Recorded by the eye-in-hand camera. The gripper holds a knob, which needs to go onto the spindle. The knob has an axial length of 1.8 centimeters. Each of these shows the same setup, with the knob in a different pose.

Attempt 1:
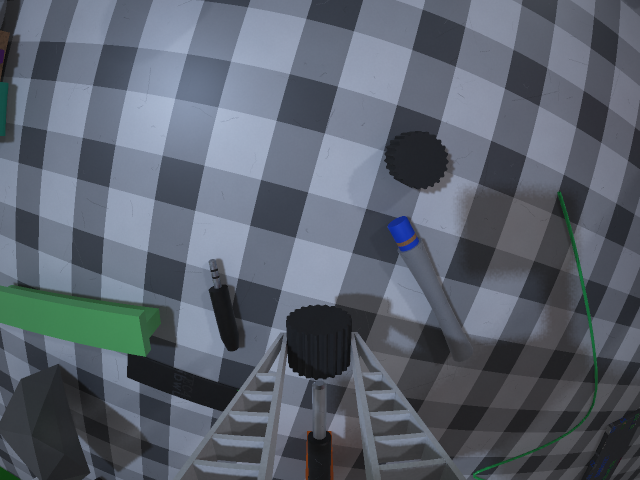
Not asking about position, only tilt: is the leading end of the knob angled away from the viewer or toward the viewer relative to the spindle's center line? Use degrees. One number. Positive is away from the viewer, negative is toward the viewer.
0
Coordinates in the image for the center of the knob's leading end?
x=319, y=360
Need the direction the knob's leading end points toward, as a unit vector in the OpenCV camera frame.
[0.01, 0.96, 0.27]

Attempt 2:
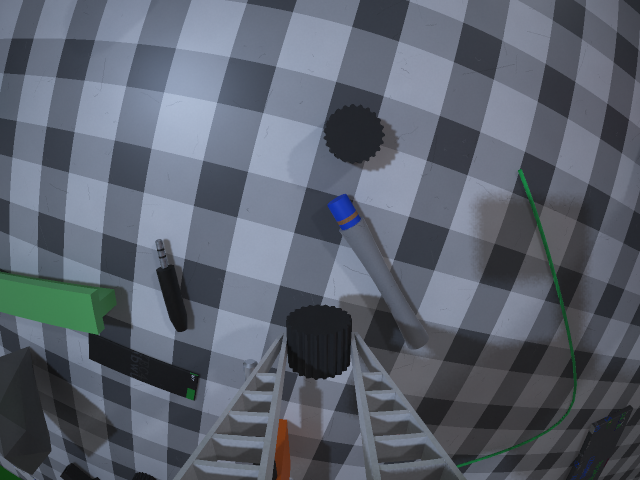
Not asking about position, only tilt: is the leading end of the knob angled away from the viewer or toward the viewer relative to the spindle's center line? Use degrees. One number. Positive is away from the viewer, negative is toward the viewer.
0
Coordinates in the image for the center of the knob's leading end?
x=319, y=360
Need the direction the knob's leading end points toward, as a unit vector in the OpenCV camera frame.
[0.01, 0.96, 0.27]

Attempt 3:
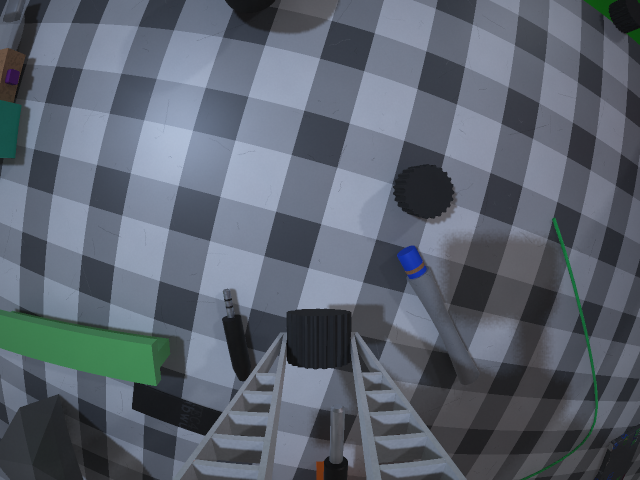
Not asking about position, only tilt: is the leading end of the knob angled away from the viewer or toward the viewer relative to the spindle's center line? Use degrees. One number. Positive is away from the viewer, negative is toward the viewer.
-14
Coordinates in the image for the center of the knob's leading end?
x=319, y=360
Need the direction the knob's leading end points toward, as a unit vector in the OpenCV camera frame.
[0.00, 1.00, -0.09]

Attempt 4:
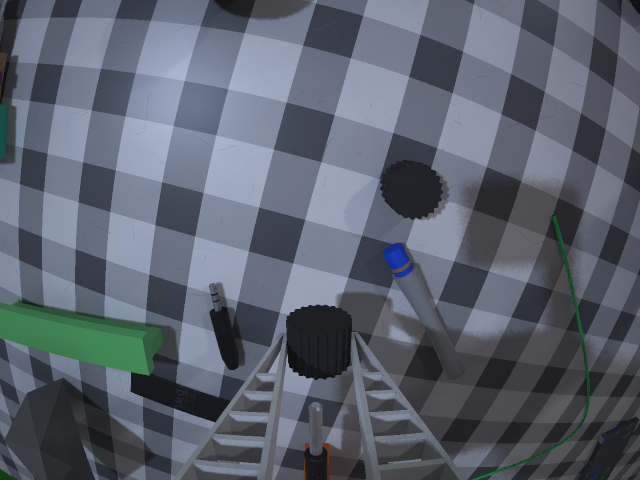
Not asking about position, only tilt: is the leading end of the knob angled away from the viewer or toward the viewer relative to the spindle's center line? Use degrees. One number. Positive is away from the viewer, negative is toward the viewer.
0
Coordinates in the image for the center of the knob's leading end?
x=319, y=360
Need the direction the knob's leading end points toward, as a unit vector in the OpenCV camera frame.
[0.01, 0.96, 0.27]

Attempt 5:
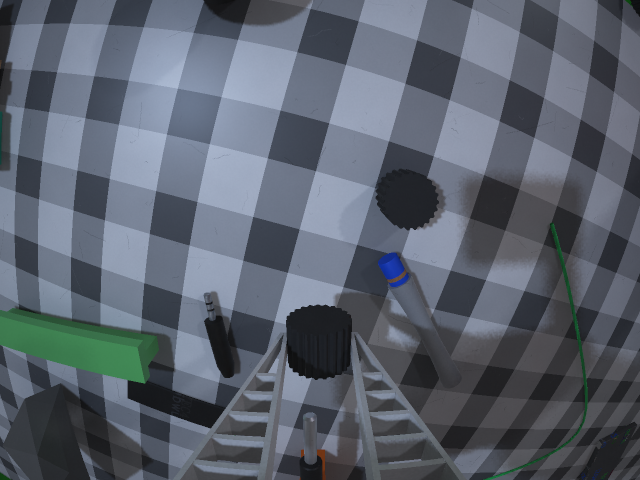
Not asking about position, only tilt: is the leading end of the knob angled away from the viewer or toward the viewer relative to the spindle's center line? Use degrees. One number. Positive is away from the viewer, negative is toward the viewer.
0
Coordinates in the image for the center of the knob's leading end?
x=319, y=360
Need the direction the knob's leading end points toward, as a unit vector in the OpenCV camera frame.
[0.01, 0.96, 0.27]

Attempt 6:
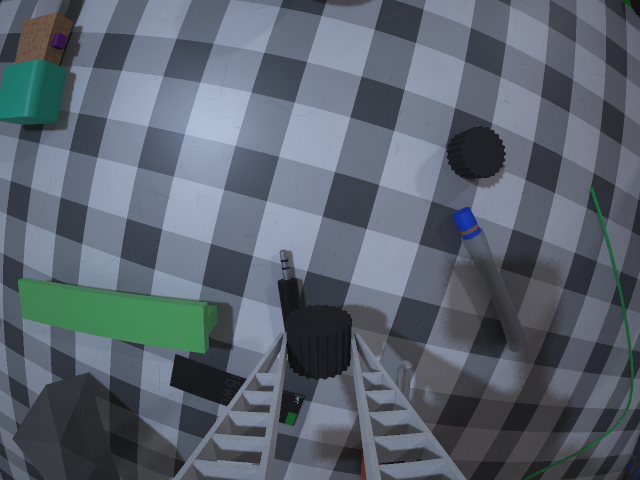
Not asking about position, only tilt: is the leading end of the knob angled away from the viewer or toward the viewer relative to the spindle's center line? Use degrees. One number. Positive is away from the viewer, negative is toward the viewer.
8
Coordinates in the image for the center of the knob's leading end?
x=319, y=360
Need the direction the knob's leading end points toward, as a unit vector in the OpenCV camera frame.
[0.02, 0.96, 0.27]

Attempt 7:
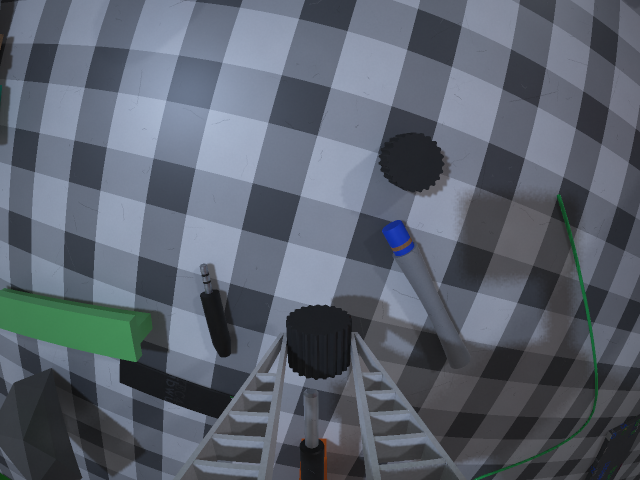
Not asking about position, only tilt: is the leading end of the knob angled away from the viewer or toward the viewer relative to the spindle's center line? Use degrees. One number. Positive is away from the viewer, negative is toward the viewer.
1
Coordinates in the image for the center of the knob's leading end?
x=319, y=360
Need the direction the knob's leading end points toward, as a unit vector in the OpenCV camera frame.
[0.01, 0.96, 0.27]

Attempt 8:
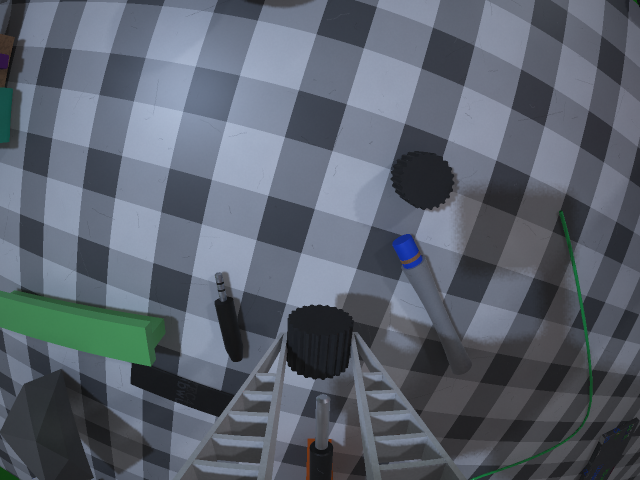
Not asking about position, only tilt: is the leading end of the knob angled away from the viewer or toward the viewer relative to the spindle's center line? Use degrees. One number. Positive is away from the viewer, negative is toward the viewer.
0
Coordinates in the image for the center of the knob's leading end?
x=317, y=360
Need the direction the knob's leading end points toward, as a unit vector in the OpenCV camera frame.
[-0.05, 0.96, 0.27]
